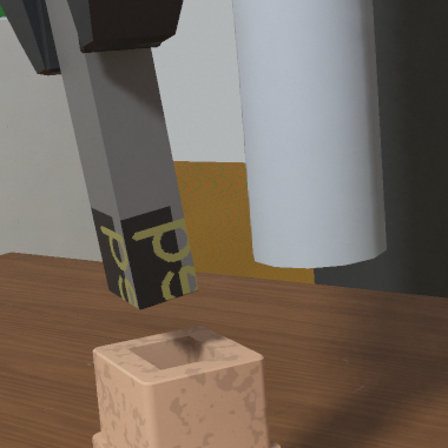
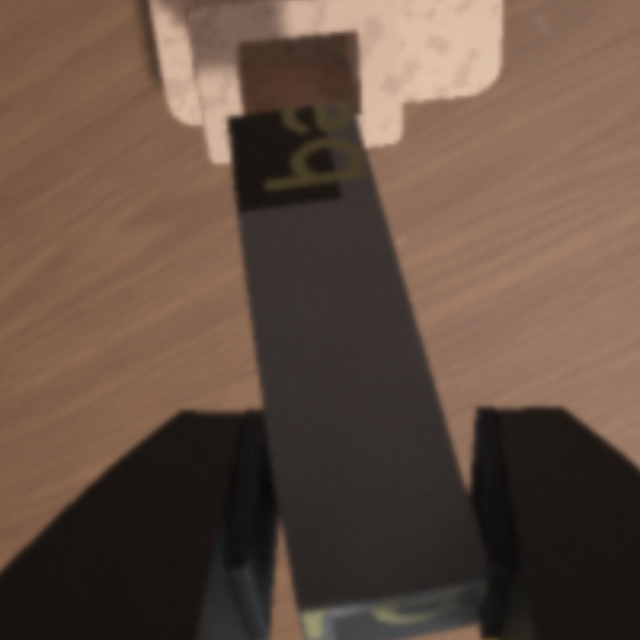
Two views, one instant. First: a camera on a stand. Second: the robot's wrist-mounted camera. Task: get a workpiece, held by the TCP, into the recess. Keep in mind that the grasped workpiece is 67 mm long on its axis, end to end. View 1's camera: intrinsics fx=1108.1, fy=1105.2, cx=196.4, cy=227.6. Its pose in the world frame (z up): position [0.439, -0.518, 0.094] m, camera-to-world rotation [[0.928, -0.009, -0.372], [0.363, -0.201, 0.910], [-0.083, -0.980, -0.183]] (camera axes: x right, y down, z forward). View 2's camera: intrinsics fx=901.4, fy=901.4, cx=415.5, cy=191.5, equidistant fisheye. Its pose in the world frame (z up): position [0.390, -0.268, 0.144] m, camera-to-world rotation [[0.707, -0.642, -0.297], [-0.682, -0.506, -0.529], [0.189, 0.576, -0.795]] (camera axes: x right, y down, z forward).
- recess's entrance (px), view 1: (175, 352)
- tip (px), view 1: (153, 291)
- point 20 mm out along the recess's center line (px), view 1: (167, 257)
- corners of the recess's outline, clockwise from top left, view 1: (126, 348), (188, 335), (226, 355), (161, 370)
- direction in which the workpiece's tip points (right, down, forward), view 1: [0.18, 0.95, 0.27]
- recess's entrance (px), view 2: (299, 80)
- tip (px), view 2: (292, 144)
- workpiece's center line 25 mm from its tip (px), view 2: (319, 280)
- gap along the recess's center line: 12.9 mm
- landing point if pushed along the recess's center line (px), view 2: (285, 98)
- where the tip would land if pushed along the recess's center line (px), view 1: (158, 352)

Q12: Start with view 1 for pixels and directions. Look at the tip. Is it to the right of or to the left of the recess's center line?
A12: left

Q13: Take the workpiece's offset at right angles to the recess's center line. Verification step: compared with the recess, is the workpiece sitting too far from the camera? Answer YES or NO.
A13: YES

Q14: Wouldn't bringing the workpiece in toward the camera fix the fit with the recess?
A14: Yes

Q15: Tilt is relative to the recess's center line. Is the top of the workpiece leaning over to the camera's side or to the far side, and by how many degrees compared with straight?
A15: To the camera's side, 5 degrees.

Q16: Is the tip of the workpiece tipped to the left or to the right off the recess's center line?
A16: right
